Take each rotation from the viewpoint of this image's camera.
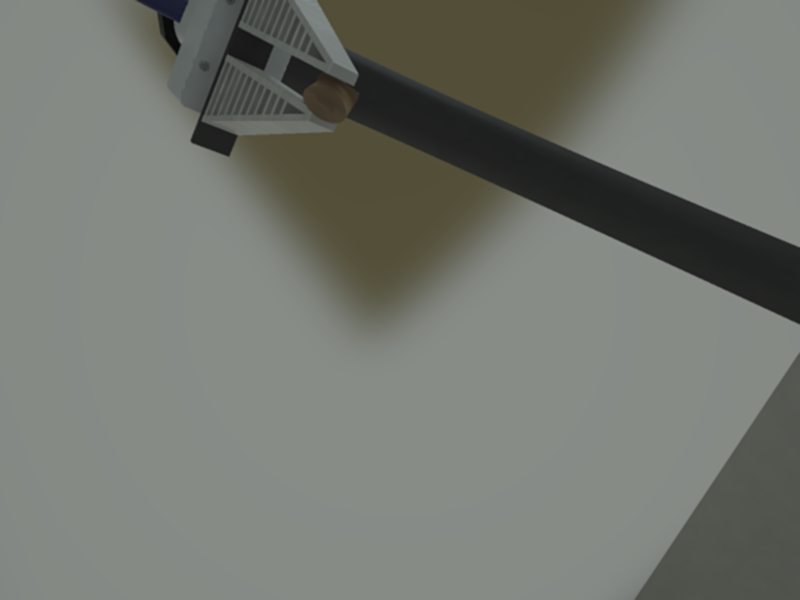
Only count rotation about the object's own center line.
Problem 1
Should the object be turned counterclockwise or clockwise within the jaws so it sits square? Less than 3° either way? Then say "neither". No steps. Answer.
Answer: Counterclockwise
